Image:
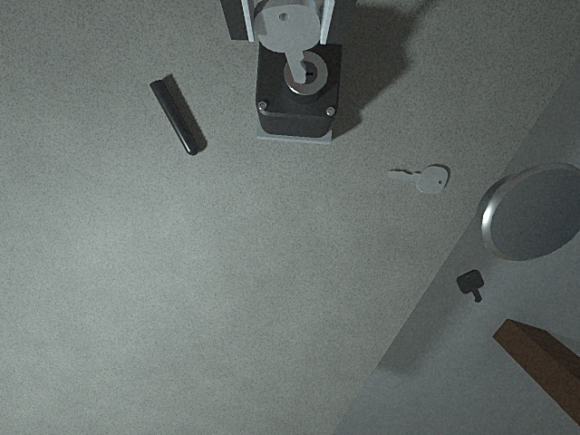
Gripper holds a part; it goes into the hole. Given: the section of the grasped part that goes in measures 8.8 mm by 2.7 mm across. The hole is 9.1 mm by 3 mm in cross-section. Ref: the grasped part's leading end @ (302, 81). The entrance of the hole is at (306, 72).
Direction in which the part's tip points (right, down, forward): [0.18, -0.07, 0.98]
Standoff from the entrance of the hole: 7.1 mm
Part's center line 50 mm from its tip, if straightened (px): (311, 7)
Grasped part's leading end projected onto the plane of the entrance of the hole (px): (301, 87)
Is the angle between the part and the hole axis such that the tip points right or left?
Right
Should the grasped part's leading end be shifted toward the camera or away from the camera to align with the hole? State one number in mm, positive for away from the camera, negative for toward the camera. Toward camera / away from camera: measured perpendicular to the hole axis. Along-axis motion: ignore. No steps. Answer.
9.8
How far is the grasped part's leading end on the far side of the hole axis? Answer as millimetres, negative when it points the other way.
-9.8
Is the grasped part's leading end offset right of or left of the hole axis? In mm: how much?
Left, 1.6 mm
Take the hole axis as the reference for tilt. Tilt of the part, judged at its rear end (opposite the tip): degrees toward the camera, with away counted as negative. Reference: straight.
6°
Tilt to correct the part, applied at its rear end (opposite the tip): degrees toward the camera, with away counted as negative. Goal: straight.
-6°
